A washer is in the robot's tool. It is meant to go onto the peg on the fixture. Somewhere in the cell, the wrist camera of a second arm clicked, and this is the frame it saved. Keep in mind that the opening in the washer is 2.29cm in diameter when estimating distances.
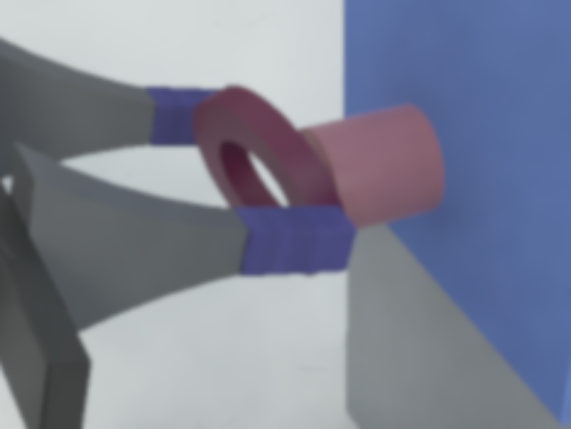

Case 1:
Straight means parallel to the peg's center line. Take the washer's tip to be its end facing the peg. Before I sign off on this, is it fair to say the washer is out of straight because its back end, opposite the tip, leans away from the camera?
No

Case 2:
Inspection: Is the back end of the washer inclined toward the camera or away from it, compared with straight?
The back end is inclined 4° toward the camera.

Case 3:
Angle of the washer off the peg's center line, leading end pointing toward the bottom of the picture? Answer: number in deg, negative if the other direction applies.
-20

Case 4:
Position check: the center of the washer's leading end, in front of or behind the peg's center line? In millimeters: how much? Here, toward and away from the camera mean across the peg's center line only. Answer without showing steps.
In front, 1.8 mm
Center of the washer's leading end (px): (283, 173)
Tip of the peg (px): (315, 183)
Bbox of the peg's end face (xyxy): [293, 127, 339, 237]
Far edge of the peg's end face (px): (297, 186)
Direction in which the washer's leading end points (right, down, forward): [0.73, -0.59, 0.36]
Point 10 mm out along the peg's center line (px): (269, 194)
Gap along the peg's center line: 6.8 mm
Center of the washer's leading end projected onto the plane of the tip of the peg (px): (314, 166)
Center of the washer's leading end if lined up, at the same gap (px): (284, 190)
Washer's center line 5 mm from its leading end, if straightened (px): (259, 179)
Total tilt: 20°
